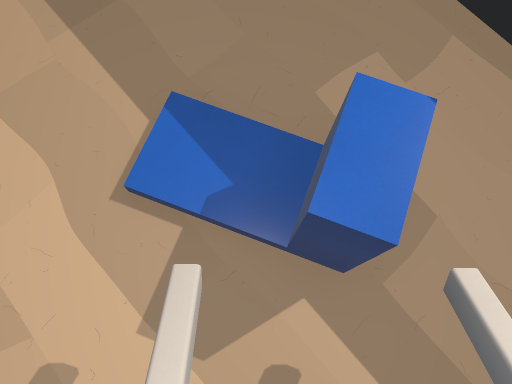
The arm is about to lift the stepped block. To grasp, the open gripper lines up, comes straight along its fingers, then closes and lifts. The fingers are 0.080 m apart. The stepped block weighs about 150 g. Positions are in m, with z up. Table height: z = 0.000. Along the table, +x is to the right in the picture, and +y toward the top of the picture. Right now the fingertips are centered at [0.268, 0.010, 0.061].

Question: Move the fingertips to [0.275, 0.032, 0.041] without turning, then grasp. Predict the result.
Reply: It's held firmly, and lifts cleanly.
